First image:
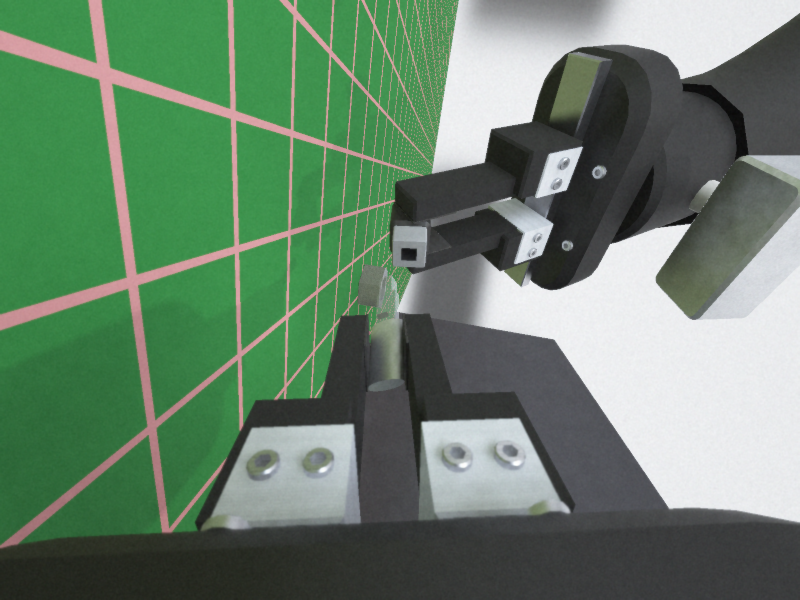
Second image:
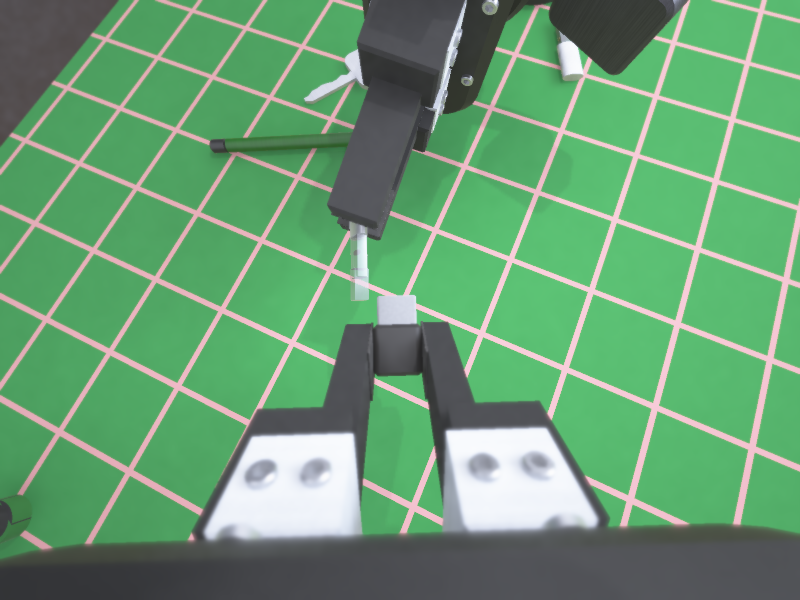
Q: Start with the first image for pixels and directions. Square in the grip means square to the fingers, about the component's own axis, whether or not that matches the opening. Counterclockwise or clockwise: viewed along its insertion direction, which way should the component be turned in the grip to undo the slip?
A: It should be turned clockwise in the grip.
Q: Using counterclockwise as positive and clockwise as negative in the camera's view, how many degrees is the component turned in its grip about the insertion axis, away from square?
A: +25.1°
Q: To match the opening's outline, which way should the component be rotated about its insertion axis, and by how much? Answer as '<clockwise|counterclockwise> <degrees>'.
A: clockwise 25.1
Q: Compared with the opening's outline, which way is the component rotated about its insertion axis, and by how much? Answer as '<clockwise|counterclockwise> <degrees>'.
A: counterclockwise 25.1
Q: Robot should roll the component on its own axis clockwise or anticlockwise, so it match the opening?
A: clockwise
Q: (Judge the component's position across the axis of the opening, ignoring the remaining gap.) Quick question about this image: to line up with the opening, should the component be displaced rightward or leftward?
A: It should be displaced rightward.
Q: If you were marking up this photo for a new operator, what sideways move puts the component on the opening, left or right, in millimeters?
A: Right, 6.6 mm
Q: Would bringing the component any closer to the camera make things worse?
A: No
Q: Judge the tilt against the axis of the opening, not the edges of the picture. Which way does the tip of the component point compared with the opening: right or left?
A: Left
